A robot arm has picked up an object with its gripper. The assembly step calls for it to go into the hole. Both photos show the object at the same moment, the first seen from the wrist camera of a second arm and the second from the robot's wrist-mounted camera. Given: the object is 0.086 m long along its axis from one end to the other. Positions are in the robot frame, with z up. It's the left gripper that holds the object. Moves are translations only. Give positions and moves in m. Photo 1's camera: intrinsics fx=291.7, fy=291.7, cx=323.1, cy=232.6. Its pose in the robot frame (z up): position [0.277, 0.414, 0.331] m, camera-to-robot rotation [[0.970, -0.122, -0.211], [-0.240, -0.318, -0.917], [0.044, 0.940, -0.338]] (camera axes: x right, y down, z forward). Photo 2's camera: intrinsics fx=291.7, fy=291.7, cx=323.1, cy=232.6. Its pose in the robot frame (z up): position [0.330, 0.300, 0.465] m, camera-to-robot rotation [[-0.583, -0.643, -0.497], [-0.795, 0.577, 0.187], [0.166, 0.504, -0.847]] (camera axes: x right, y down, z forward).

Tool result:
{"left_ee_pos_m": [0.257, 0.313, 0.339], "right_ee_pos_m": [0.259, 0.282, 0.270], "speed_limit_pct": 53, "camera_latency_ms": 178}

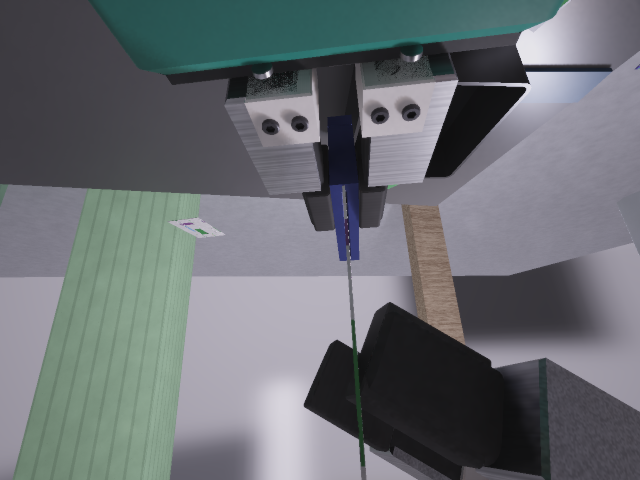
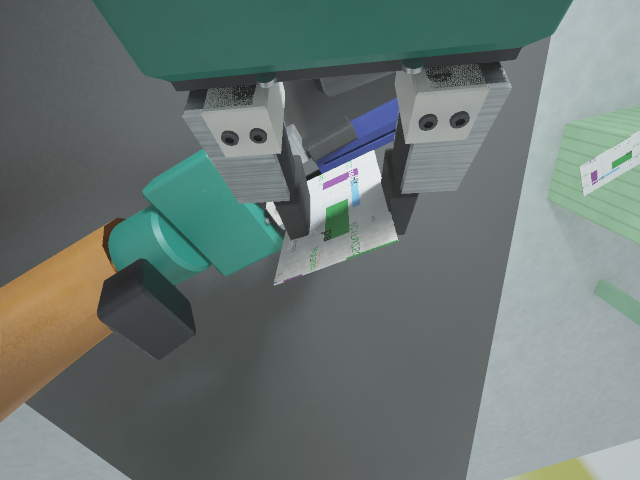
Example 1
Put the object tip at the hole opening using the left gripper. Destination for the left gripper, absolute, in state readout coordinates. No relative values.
[0.254, 0.290, 0.330]
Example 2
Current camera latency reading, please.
178 ms
